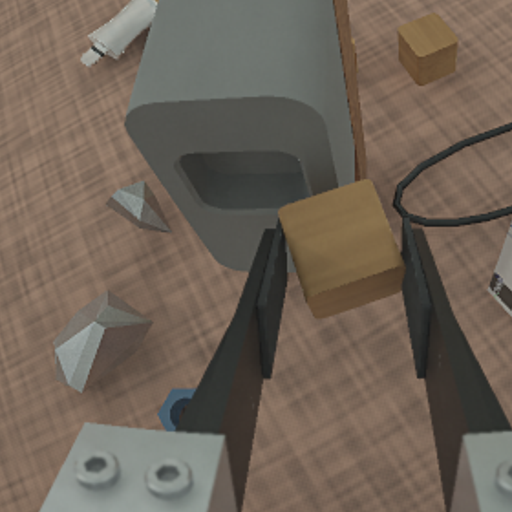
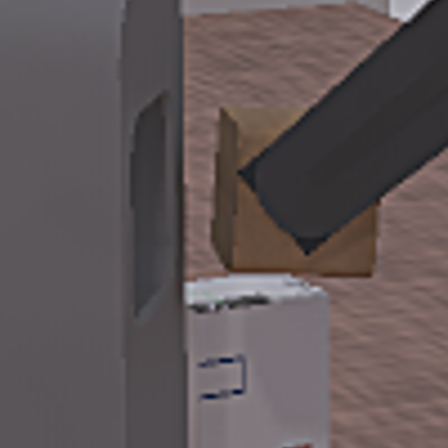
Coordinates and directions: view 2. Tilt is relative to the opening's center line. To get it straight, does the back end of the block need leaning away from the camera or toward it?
Toward the camera
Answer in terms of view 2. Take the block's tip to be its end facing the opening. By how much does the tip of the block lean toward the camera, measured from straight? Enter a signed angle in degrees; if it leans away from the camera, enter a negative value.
20°
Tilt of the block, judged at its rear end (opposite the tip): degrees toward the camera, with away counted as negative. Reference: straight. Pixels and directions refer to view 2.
-20°
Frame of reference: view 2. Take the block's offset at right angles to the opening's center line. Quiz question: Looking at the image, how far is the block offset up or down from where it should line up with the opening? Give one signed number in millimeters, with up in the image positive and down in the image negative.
+2.7 mm
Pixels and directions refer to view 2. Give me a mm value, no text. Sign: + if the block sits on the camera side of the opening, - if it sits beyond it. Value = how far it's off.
-19.4
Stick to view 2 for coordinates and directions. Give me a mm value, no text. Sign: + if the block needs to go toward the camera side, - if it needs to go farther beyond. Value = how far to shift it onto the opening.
19.4
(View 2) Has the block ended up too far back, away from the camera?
Yes
